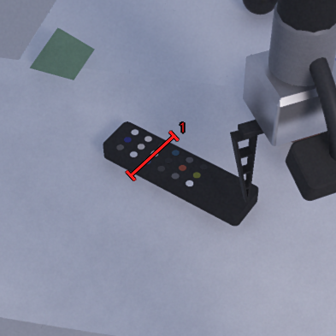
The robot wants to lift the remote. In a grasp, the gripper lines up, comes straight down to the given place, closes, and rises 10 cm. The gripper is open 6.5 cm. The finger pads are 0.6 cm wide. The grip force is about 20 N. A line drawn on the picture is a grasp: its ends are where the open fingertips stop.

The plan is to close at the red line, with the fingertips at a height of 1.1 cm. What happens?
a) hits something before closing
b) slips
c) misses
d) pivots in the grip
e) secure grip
e
